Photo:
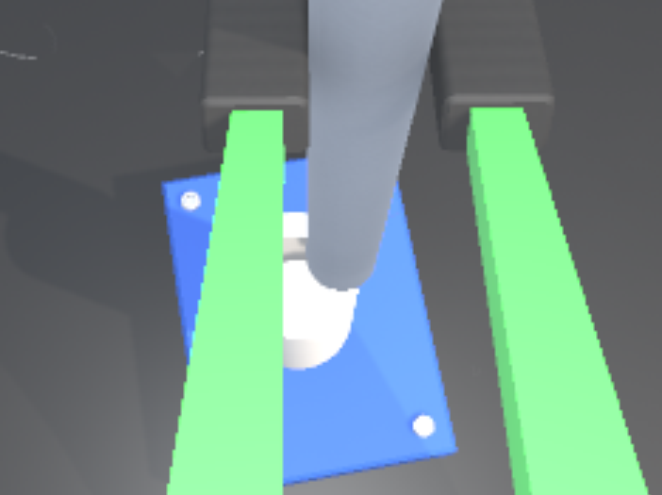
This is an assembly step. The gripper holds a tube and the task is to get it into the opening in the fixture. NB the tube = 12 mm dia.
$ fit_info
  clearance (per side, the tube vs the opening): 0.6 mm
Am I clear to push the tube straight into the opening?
Not yet. Shift the tube 7.7 mm left and 2.8 mm down in the image. Then slide it straight in.

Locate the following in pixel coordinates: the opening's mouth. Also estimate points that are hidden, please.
(296, 273)

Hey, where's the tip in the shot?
(341, 256)

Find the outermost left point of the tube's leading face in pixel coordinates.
(306, 256)

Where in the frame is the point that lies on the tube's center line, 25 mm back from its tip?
(346, 219)

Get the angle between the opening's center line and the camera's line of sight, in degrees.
12

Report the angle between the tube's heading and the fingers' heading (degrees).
67

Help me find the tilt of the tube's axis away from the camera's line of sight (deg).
13

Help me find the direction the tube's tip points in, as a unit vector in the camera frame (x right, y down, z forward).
[0.02, 0.38, 0.92]

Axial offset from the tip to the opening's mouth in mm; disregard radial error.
Hard to tell when looking along the axis: probably 0 to 5 mm. A side view would help.

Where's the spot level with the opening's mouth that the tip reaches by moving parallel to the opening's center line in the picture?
(341, 257)

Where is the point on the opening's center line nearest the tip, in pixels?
(296, 272)
